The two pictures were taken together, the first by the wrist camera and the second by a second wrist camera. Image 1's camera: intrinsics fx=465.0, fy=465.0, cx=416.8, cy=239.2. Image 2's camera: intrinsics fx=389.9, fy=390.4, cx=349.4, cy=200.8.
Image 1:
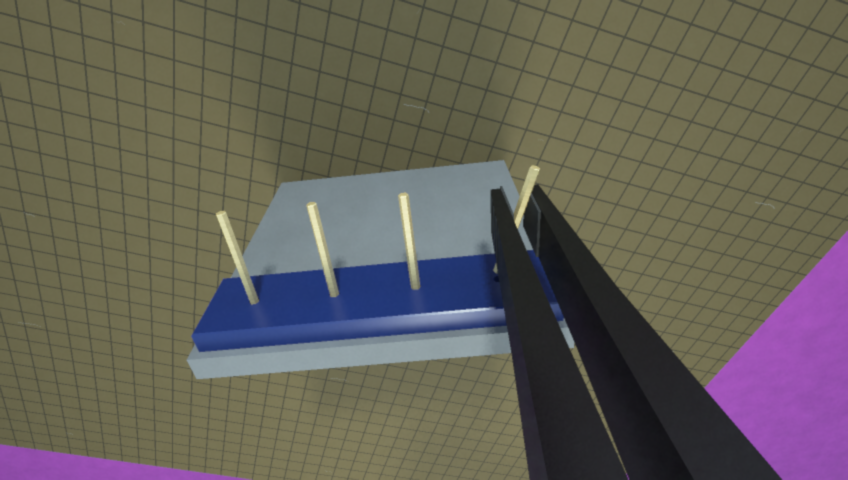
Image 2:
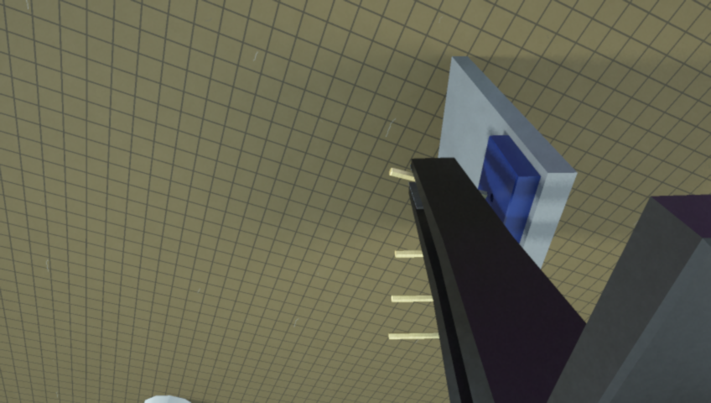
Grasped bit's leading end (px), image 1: [497, 271]
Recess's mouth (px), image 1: [498, 279]
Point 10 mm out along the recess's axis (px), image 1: [497, 253]
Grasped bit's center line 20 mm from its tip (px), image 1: [516, 219]
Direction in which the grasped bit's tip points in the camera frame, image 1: [-0.19, 0.82, 0.53]
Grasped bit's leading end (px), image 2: [485, 195]
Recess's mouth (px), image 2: [491, 197]
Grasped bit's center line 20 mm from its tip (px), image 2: [436, 182]
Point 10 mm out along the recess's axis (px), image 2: [464, 198]
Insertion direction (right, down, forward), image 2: [1.00, -0.02, 0.01]
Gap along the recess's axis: 0.002 m
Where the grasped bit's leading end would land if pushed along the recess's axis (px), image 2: [490, 195]
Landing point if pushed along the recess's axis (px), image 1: [497, 276]

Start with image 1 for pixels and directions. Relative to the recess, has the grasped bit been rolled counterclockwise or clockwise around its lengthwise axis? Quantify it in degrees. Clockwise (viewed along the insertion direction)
Can't tell exactly from this view: somewhere between 26° clockwise and 12° counterclockwise. A closer look or another angle would help.

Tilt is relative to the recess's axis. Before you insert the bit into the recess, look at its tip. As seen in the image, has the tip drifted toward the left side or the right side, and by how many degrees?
The left side, 17 degrees

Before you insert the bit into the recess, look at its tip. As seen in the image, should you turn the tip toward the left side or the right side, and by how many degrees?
The right side, 17 degrees

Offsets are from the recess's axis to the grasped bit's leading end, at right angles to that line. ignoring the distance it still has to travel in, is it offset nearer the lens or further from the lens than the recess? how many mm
further from the lens, 2 mm

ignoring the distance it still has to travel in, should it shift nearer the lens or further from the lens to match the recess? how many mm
nearer the lens, 2 mm

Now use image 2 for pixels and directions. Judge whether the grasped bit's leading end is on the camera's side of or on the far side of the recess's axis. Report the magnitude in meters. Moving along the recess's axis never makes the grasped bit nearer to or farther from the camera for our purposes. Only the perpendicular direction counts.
0.001 m to the far side

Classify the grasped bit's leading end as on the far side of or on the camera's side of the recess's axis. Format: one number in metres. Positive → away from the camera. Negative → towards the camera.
+0.001
